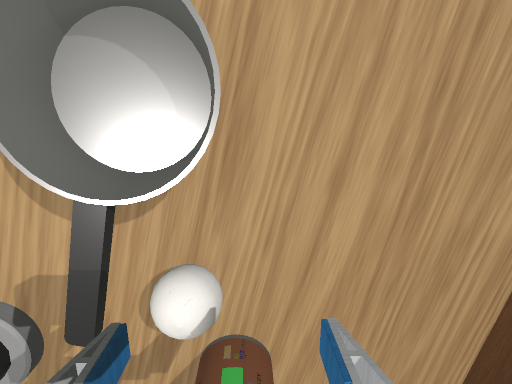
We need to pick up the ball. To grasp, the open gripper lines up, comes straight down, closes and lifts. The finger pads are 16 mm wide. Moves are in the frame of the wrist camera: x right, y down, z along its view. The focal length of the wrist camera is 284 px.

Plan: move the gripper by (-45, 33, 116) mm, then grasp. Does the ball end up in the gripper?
Yes

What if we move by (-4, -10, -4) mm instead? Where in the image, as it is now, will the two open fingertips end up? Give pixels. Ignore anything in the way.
(112, 320) and (311, 315)

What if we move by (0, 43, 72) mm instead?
(178, 348) and (295, 345)

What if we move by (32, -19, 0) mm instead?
(207, 292) and (397, 288)
